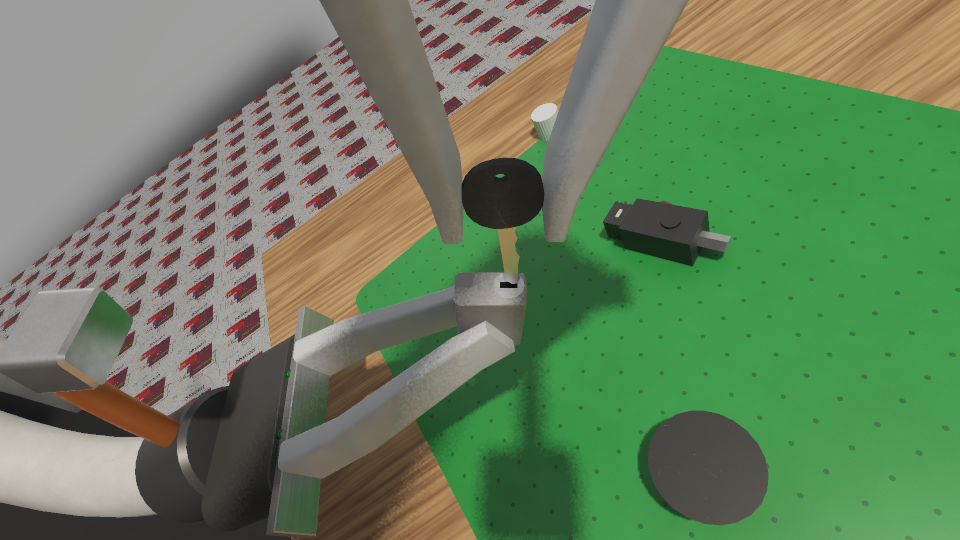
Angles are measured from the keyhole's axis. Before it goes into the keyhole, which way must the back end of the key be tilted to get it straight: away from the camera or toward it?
The back end must be tilted 5° toward the camera.
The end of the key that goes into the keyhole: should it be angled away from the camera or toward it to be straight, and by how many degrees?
Away from the camera, 5°
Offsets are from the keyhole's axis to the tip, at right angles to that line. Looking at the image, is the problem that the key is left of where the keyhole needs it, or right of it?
It's right of it.
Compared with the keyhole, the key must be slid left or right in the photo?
Left
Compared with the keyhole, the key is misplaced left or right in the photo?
Right
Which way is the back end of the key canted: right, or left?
It's canted left.
